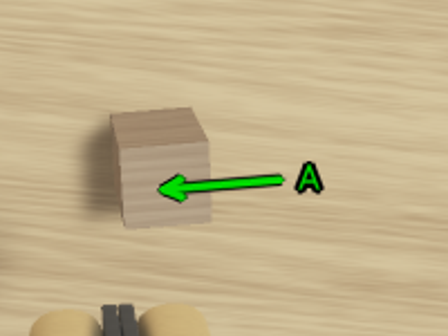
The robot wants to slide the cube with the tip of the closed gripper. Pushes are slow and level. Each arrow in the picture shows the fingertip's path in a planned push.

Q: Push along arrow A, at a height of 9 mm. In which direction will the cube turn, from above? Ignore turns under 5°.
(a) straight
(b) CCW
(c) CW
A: c
